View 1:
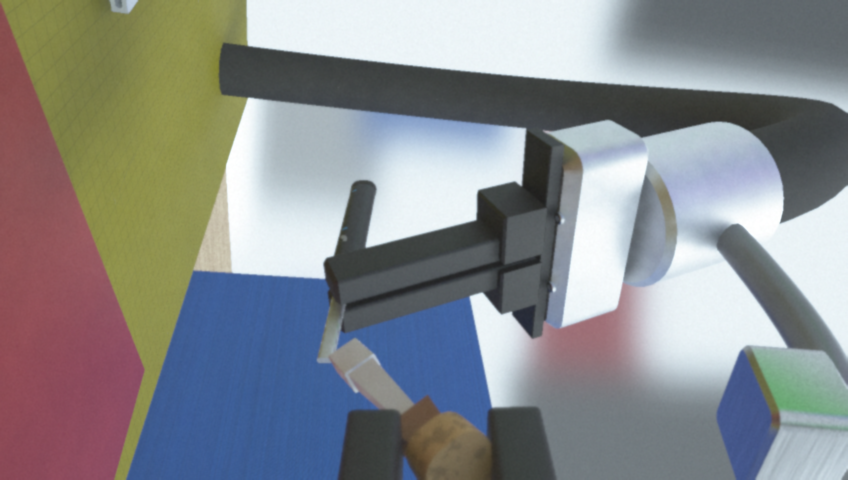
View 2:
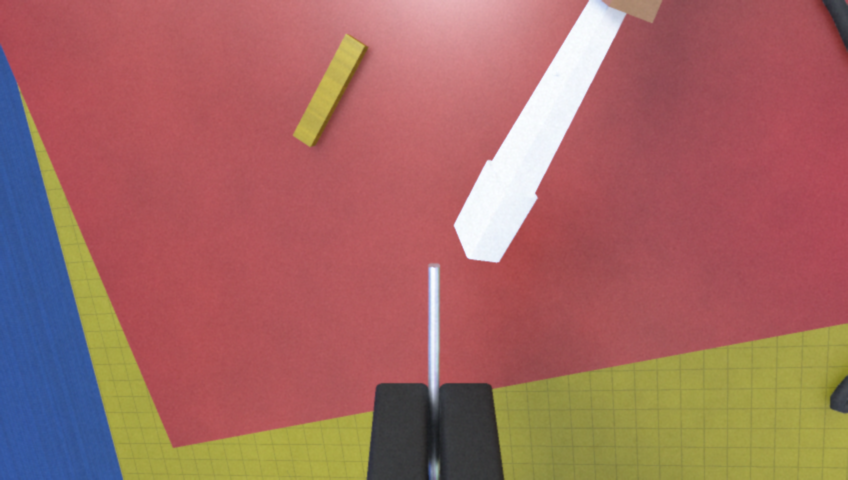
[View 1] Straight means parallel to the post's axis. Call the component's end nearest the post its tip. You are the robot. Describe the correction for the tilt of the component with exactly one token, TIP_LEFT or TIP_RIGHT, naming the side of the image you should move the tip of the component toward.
TIP_RIGHT
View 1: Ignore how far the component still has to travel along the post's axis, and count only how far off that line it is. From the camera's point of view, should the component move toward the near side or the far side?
Toward the far side.
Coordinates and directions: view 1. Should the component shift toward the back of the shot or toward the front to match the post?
Toward the back
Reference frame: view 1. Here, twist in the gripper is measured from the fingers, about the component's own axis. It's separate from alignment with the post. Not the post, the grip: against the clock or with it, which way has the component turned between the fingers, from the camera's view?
against
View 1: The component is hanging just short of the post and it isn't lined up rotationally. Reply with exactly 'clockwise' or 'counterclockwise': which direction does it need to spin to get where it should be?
clockwise
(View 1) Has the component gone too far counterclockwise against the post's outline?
Yes
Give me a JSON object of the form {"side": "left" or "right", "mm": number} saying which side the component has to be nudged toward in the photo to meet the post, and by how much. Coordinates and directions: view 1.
{"side": "left", "mm": 6.3}
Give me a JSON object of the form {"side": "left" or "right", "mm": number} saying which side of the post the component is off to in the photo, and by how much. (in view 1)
{"side": "right", "mm": 6.3}
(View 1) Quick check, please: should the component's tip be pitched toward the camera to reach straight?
Yes
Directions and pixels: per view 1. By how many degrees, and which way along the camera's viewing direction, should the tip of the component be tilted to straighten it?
30° toward the camera
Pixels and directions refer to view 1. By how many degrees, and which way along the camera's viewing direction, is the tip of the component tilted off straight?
30° away from the camera
